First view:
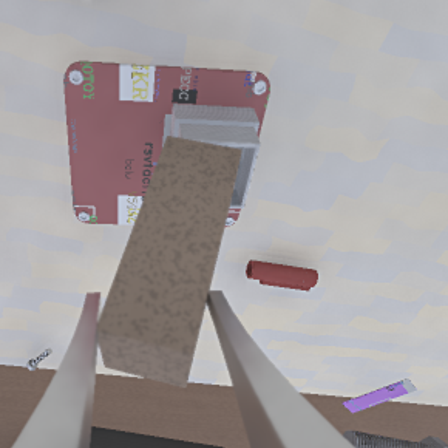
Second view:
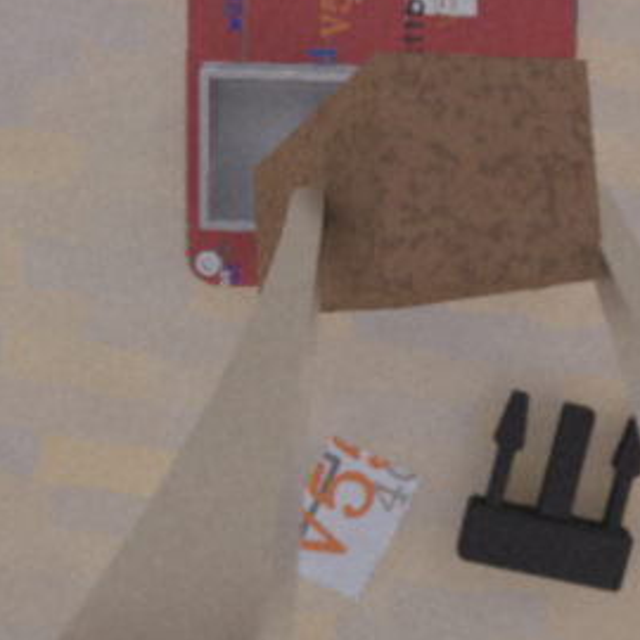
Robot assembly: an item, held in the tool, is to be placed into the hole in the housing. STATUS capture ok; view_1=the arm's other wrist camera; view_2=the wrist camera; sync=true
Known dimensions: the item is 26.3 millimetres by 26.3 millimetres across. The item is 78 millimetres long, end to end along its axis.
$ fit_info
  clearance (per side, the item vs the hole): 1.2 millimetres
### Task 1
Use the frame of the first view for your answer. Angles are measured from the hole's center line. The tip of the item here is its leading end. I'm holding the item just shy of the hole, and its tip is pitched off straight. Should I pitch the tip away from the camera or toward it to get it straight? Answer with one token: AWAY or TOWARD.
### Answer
AWAY
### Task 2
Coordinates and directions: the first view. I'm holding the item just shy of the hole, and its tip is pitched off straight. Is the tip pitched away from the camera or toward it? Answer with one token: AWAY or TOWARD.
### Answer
TOWARD
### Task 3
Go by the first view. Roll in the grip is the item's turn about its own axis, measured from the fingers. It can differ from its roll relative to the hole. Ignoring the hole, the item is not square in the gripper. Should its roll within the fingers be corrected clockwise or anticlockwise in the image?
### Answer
Clockwise
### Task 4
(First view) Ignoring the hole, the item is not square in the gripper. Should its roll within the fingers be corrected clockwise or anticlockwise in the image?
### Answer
Clockwise
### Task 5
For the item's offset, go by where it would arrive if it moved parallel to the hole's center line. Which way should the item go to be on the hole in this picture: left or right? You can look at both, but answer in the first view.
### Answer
right
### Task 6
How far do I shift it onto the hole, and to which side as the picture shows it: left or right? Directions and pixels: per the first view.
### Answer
4.7 mm to the right
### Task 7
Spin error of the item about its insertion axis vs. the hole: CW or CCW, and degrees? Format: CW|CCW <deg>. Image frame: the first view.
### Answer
CCW 2
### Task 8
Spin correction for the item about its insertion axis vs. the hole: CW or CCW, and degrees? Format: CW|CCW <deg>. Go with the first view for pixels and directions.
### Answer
CW 2
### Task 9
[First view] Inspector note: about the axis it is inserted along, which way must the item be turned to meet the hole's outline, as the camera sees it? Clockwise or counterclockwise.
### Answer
clockwise
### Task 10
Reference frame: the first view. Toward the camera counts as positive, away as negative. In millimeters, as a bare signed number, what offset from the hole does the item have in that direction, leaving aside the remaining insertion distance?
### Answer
17.7
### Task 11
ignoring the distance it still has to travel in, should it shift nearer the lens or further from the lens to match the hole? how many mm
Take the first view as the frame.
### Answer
further from the lens, 17.7 mm
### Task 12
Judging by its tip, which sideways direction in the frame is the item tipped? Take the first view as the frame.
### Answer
Right
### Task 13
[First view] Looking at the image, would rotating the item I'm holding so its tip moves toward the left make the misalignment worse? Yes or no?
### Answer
No
